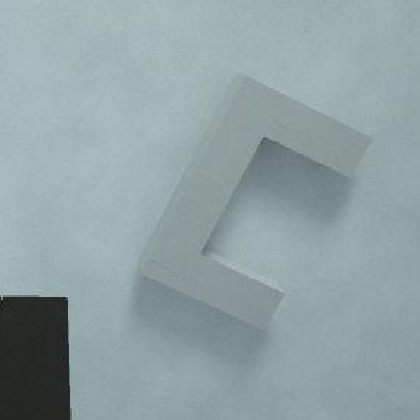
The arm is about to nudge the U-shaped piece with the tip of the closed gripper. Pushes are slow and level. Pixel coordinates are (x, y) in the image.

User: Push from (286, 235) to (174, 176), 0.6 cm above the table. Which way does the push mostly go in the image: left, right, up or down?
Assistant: left

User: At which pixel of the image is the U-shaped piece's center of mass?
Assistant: (237, 196)

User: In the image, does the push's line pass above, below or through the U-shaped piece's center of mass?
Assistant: Below it

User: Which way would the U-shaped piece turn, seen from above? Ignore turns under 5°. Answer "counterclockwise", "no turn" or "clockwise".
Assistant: clockwise
